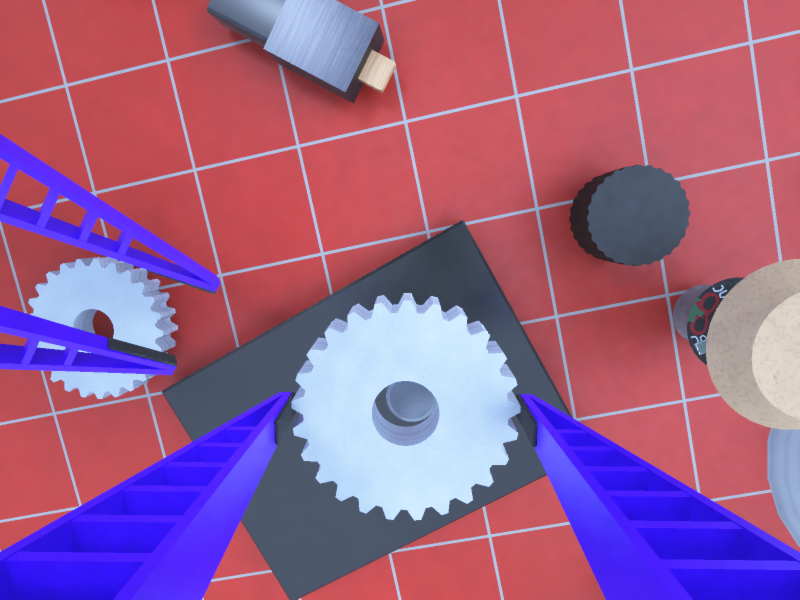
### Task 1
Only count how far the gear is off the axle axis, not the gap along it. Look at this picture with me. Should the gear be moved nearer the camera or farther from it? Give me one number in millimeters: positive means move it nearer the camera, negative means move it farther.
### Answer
-2 mm
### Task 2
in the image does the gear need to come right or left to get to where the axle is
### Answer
right
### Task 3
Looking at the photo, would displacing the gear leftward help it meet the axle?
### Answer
No
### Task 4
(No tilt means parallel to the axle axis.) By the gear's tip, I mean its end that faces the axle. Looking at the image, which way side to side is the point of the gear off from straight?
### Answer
Left
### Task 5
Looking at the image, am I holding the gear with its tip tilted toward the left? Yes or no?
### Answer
Yes
